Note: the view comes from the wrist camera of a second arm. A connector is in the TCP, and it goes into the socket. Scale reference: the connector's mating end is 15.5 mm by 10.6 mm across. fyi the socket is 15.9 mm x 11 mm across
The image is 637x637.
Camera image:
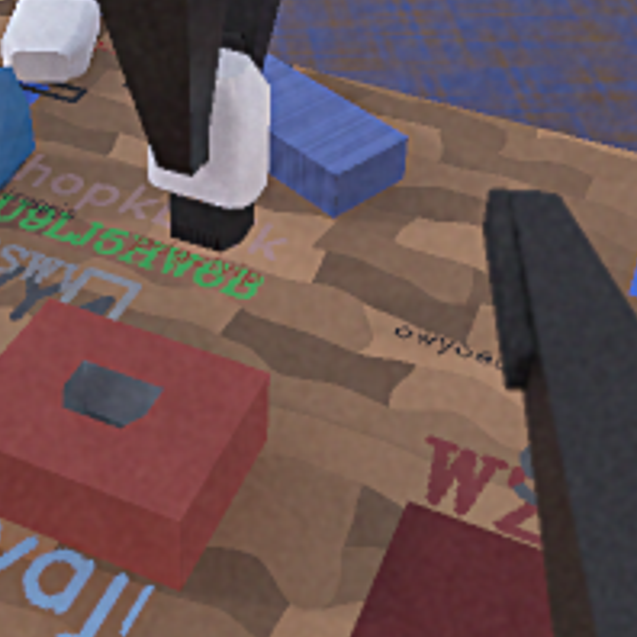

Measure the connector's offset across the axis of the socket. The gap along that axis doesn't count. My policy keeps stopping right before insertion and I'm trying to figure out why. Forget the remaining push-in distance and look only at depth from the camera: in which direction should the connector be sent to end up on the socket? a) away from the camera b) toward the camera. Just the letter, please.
b
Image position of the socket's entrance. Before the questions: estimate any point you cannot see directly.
[107, 395]
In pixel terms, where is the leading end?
[207, 230]
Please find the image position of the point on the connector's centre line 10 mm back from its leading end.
[207, 189]
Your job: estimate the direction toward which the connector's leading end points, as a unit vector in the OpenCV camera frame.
[-0.04, 0.88, 0.48]
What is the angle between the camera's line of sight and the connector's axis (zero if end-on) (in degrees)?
51
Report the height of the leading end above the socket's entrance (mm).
2.8
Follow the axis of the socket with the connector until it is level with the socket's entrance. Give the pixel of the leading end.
[207, 241]
